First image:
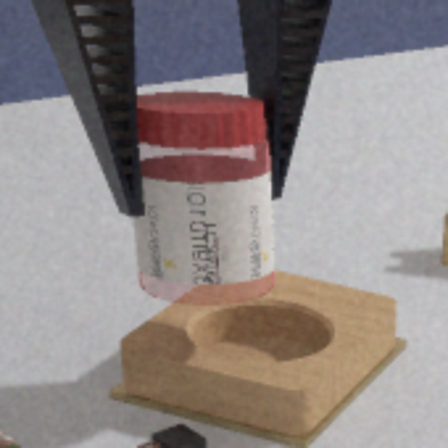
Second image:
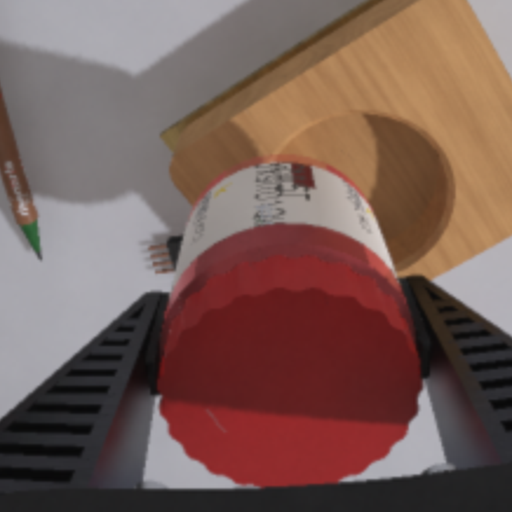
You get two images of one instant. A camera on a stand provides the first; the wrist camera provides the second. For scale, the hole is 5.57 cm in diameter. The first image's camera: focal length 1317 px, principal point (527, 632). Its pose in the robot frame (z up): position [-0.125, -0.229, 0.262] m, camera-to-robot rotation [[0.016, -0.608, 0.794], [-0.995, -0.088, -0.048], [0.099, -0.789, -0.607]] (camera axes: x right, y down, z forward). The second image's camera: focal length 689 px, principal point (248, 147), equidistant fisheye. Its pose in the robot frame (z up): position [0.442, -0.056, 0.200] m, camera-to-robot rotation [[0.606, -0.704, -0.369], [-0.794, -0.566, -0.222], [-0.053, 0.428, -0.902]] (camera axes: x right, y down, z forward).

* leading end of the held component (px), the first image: (208, 287)
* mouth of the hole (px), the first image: (261, 329)
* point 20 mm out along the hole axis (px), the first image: (260, 282)
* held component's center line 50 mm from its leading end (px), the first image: (198, 153)
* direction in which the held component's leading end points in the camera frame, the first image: [-0.05, 0.86, 0.50]
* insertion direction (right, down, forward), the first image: [-0.10, 0.79, 0.61]
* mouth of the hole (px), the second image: (357, 202)
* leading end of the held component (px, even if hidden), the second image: (281, 241)
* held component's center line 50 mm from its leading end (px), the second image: (287, 347)
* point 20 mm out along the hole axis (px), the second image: (363, 238)
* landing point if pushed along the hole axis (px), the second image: (282, 201)
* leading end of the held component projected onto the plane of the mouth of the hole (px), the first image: (210, 339)
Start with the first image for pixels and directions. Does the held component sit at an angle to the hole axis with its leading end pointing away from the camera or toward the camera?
toward
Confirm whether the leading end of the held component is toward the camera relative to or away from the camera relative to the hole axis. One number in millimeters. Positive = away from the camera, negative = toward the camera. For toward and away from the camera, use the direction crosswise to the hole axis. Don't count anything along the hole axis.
-9.9
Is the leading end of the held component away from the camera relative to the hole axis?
no
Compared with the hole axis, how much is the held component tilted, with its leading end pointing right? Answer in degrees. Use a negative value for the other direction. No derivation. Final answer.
1
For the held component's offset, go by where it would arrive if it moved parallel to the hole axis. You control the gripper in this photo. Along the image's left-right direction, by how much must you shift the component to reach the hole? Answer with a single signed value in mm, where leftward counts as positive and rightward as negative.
-20.1 mm
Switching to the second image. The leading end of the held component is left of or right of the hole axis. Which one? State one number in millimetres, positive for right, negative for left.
-22.3
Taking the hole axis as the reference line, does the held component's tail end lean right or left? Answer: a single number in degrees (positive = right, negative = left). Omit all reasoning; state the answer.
3
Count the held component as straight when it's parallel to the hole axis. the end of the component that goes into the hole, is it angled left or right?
left
